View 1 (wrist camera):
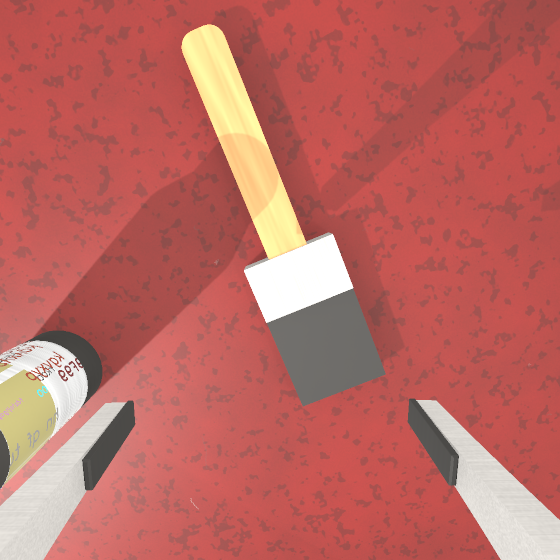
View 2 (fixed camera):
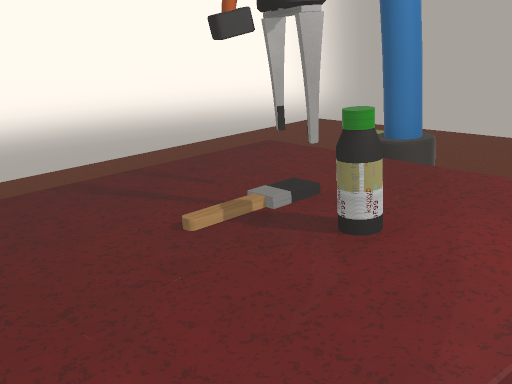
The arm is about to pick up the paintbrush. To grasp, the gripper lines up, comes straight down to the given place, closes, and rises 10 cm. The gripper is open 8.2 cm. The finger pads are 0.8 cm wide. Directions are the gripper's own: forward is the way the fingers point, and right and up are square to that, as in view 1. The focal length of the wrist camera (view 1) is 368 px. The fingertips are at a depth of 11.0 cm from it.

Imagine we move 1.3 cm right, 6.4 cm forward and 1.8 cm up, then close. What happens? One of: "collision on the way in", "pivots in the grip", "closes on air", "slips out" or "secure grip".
secure grip
